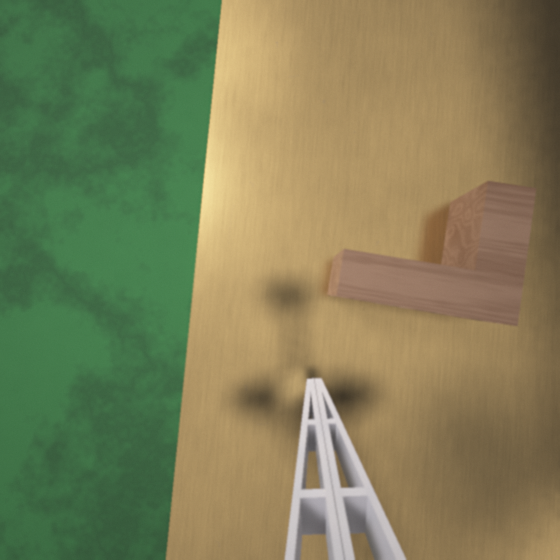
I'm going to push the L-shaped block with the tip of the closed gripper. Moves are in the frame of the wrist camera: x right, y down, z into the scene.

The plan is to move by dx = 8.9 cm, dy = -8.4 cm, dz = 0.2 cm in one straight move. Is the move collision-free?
No.
